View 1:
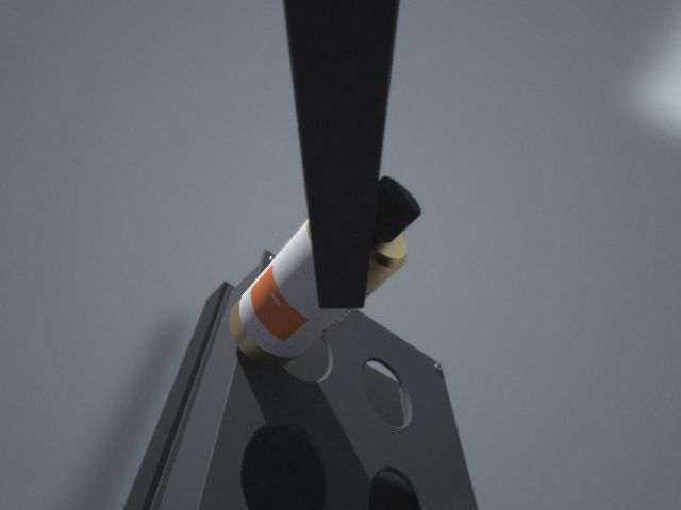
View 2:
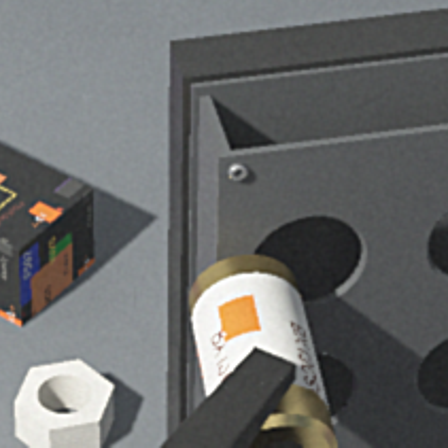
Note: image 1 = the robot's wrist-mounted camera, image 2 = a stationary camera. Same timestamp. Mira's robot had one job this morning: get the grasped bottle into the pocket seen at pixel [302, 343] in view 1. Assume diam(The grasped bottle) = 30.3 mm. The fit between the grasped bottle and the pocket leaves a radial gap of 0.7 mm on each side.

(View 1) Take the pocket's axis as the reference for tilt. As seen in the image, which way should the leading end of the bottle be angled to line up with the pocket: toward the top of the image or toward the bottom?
top
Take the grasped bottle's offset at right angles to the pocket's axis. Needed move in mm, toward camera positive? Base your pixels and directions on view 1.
-15.0 mm
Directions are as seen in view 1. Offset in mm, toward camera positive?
15.0 mm
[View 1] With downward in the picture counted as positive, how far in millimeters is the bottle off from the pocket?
-12.8 mm
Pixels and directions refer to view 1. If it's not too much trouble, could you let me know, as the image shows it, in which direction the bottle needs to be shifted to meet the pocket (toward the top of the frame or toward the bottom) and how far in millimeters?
Toward the bottom of the frame, 12.8 mm
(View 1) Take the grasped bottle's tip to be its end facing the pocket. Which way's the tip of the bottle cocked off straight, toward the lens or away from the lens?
Away
